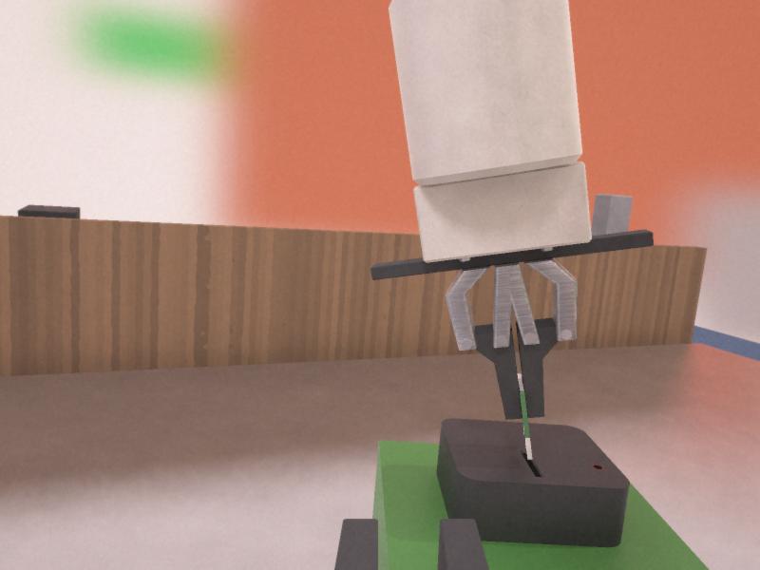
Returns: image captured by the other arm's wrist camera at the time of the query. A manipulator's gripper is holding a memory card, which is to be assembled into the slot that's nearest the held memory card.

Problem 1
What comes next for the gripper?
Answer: Tilt the memory card's back end 12° right and 4° farther from the camera, pivoting on its bottom. Turn it 12° counterclockwise, as seen from its back end. Move the memory card 2.3 mm right and 6.0 mm closer to the camera. Then guide it straight in.
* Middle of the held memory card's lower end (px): (528, 447)
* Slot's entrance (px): (531, 463)
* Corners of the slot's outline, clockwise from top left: (521, 451), (526, 451), (542, 476), (536, 476)
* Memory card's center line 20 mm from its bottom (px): (523, 407)
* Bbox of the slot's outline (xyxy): [521, 451, 542, 476]
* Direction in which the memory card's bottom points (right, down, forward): [0.15, 0.97, 0.17]
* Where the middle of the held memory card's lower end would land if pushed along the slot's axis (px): (527, 457)
